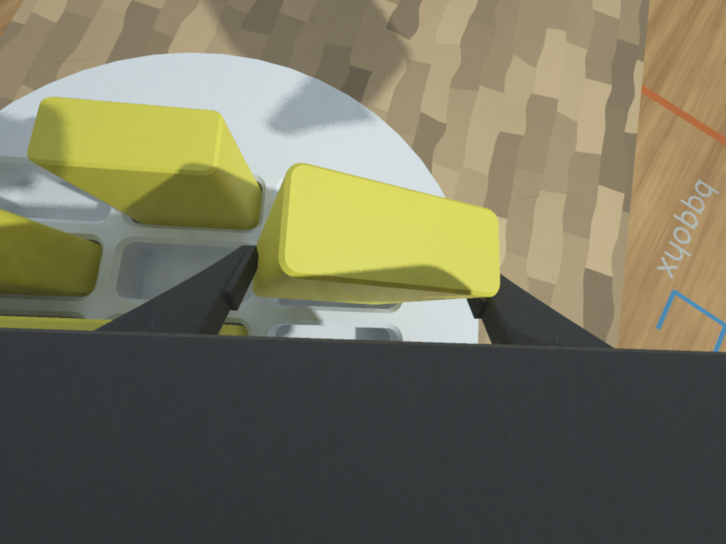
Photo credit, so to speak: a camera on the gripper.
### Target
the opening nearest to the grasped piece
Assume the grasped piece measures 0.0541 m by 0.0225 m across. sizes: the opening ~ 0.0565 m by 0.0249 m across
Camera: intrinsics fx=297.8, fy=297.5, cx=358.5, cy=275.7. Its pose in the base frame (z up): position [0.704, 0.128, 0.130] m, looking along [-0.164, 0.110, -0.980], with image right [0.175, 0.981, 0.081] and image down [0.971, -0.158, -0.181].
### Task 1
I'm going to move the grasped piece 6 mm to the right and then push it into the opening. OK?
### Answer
No. Swing the grasped piece's back end 19° to the left and 3° toward the top of the picture, pivoting on its bottom. Then make that move, and slide it straight in.
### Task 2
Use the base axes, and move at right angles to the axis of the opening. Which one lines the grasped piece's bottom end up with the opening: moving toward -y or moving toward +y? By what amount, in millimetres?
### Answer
+y, 5 mm
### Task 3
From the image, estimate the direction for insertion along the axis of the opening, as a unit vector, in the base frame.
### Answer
[0.00, 0.00, -1.00]
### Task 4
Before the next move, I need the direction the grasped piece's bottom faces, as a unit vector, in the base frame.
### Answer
[-0.11, -0.31, -0.94]
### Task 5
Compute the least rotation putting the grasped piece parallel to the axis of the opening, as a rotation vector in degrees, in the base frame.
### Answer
[18, -6, 0]
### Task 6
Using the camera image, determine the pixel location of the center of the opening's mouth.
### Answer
(336, 278)
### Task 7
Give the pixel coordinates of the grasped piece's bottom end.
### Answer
(322, 273)
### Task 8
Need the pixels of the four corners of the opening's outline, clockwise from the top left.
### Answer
(274, 248), (399, 254), (398, 309), (269, 304)
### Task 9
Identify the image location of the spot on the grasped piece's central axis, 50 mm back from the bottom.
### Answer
(379, 249)
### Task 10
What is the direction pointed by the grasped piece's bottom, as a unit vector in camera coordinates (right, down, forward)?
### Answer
[-0.40, 0.12, 0.91]
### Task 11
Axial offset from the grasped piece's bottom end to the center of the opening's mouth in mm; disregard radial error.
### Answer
Can't tell exactly from nearly end-on: probably 1 to 16 mm. A side view would settle it.
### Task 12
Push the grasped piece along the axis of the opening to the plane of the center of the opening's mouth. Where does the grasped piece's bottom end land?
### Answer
(323, 278)
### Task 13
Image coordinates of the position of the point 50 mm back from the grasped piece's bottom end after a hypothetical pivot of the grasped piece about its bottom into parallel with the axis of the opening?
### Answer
(315, 235)
